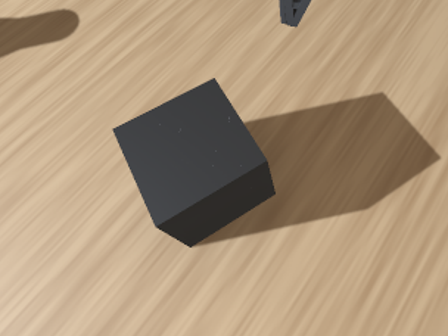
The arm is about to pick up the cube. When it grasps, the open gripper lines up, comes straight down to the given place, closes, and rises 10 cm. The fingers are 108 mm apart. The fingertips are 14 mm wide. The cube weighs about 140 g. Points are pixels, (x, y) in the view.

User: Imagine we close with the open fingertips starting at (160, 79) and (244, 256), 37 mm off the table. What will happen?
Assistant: It's held firmly, and lifts cleanly.
